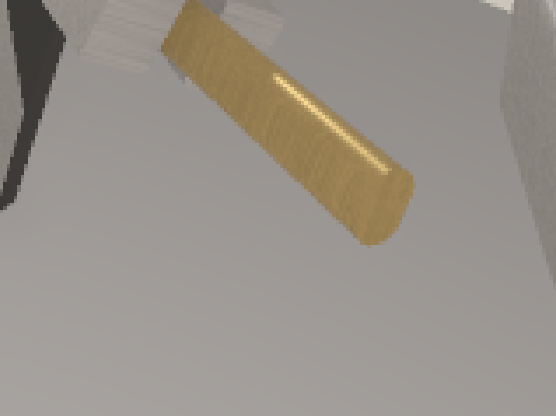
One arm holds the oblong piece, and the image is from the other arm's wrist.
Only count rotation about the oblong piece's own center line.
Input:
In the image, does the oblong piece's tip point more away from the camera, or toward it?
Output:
toward

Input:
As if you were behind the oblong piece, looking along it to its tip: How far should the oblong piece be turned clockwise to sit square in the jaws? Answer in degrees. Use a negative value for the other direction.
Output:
-5
